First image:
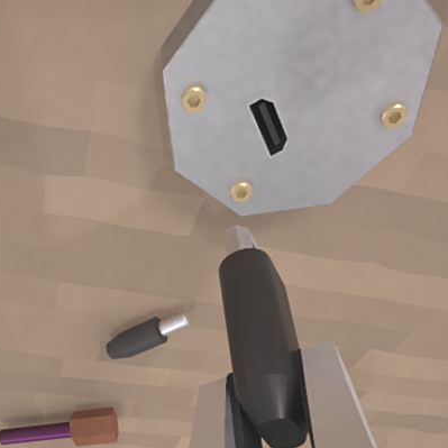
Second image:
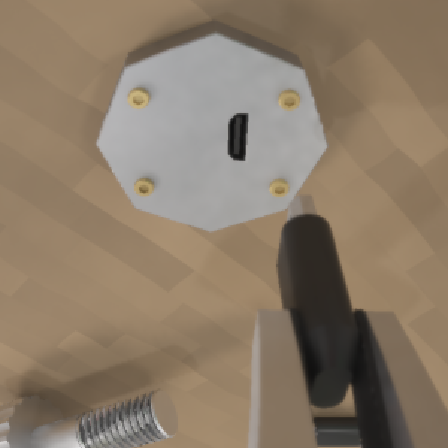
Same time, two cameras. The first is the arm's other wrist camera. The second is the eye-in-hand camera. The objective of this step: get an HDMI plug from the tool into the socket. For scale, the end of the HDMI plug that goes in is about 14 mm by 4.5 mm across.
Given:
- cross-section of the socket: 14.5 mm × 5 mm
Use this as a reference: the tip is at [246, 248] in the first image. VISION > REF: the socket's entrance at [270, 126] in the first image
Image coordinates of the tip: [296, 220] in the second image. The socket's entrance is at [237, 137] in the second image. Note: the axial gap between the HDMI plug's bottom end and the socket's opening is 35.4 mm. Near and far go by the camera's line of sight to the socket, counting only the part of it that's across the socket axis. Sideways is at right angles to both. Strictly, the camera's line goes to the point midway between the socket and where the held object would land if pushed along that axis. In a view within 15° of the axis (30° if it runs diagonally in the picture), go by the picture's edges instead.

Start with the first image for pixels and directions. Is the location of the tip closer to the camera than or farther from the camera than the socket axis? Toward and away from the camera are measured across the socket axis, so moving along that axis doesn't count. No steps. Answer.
Farther

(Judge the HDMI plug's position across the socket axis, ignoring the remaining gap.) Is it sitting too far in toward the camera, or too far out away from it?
Too far out away from it

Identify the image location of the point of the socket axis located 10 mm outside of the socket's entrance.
[277, 151]

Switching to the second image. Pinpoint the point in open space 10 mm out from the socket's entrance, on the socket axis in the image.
[240, 156]

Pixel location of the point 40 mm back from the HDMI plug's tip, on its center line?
[327, 369]

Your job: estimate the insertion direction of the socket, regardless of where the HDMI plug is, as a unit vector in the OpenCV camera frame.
[0.00, -0.78, 0.62]

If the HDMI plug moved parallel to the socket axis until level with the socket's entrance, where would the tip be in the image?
[277, 140]

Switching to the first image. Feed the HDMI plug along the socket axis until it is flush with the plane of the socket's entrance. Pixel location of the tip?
[227, 147]

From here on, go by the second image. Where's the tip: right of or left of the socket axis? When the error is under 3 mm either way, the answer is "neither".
Right
